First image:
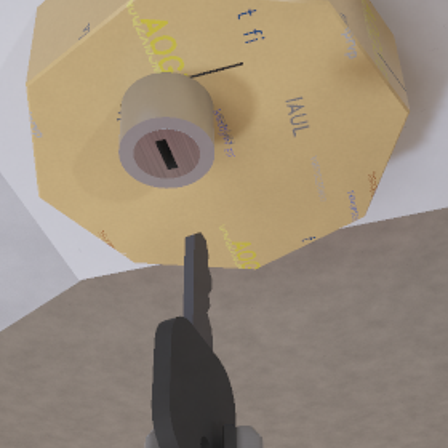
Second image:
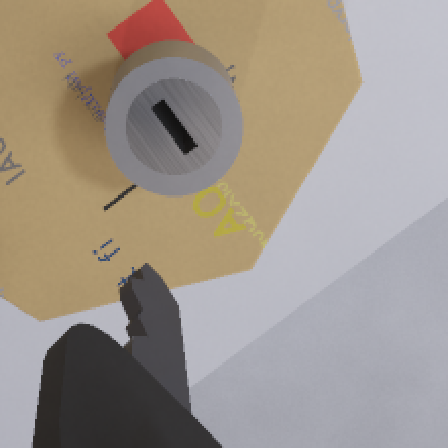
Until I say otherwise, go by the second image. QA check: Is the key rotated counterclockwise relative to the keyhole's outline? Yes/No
Yes
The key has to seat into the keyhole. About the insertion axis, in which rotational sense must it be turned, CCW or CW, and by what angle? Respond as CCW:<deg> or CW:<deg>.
CW:8.0
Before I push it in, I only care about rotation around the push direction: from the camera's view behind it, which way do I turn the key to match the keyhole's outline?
Clockwise
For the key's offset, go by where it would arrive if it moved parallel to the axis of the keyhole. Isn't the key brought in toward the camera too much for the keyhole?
No
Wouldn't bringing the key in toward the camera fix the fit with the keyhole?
Yes
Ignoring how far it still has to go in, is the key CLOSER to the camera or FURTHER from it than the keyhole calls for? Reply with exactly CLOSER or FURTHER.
FURTHER
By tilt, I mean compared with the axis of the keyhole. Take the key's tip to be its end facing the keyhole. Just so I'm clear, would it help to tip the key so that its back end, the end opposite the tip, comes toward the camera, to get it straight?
Yes
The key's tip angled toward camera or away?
toward
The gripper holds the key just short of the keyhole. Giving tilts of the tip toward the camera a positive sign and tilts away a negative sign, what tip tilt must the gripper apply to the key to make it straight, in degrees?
-3.1°
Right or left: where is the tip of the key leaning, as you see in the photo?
left
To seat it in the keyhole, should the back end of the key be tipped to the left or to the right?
left
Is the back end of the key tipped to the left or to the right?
right
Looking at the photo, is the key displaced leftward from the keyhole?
Yes
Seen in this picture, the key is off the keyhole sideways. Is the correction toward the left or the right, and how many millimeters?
Toward the right, 3.7 mm
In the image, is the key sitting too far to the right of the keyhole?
No
